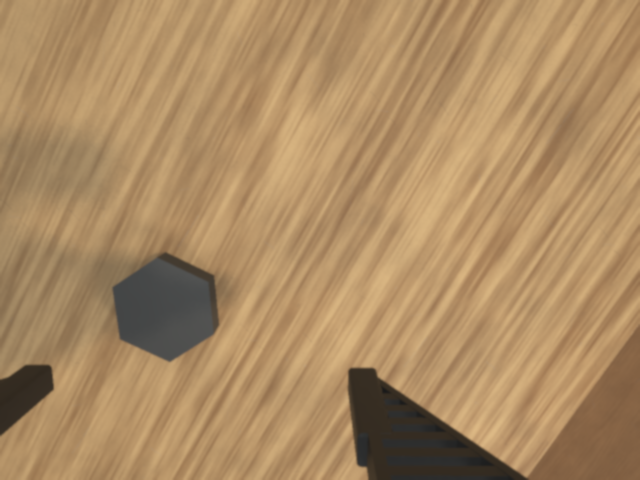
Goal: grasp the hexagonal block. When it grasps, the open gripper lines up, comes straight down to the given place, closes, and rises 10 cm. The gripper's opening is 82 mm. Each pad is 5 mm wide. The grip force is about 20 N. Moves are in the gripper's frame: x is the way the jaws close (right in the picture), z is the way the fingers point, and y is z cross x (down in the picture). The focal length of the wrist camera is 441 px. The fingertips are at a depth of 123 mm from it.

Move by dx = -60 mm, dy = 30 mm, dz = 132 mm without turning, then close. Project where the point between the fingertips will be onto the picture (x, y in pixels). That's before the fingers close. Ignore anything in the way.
(159, 313)

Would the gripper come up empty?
Yes.
